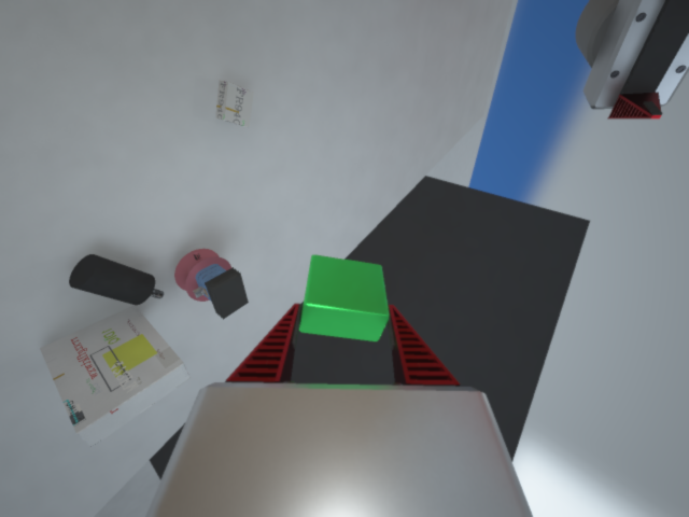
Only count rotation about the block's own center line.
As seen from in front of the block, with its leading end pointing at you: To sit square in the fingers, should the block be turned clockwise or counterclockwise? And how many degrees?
11° clockwise
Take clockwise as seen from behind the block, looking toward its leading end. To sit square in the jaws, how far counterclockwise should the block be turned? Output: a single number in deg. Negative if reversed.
11
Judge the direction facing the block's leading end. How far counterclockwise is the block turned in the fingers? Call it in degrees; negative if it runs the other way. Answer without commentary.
11
